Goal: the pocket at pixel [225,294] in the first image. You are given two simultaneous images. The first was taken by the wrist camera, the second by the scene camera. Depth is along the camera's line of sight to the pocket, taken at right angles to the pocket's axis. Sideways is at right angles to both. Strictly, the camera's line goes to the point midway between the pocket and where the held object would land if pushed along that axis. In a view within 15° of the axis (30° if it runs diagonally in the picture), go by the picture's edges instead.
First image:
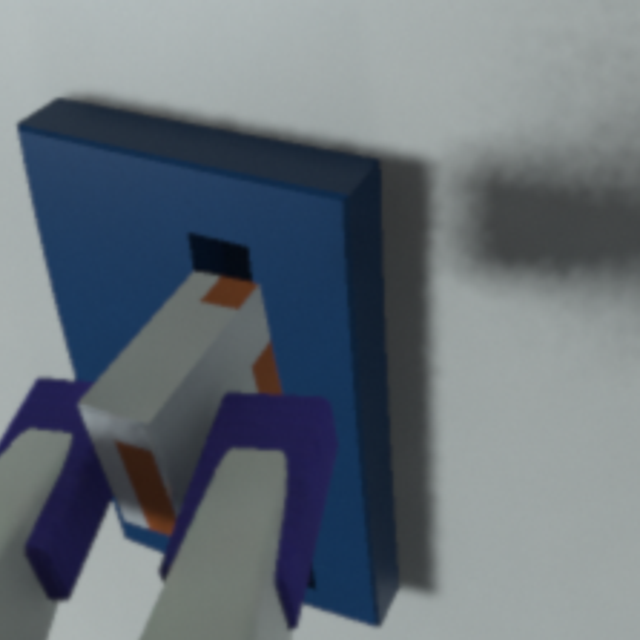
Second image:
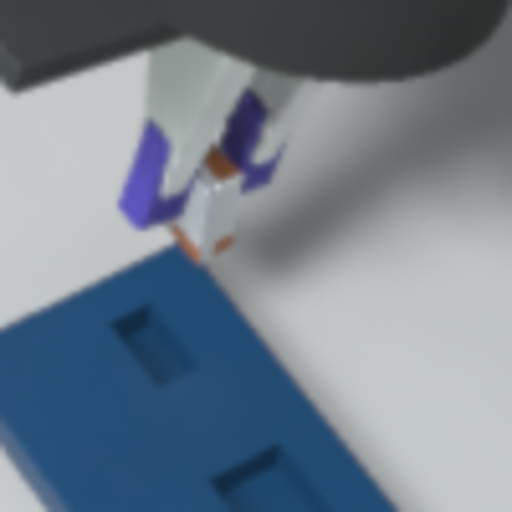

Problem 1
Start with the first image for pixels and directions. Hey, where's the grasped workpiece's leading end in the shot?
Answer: (240,336)

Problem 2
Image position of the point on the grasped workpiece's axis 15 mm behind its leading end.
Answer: (168,432)

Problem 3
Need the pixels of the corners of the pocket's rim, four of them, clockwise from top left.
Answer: (187,231), (248,246), (262,354), (204,337)

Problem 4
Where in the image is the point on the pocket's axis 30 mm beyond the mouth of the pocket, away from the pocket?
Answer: (87,447)

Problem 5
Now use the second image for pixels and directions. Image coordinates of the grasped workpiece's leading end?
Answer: (189,227)

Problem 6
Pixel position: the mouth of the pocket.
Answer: (154,345)

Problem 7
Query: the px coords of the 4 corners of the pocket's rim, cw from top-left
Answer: (108,323), (149,302), (199,367), (158,388)

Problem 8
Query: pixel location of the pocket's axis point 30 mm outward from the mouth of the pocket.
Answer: (160,244)

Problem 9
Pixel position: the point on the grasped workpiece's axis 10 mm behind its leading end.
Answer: (194,193)

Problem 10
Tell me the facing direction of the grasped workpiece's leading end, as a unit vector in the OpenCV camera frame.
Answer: [-0.06, 0.58, 0.81]

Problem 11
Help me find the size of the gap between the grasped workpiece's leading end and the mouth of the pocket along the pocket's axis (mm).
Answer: 16.2

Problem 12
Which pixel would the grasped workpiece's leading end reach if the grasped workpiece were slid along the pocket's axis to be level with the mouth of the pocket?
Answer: (185,281)

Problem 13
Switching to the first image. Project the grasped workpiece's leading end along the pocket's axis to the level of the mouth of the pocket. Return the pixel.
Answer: (309,255)

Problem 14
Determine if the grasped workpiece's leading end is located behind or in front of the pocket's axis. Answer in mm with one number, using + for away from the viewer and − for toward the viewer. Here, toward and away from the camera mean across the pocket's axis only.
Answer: -14.8

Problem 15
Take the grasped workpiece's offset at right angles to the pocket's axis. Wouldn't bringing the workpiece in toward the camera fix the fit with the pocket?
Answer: No

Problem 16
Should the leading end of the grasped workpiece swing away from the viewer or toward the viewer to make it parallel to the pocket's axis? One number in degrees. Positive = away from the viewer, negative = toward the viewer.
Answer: 1

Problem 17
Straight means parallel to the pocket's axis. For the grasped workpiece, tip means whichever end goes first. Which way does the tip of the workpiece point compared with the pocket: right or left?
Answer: Left

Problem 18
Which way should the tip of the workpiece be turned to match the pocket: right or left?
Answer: Right
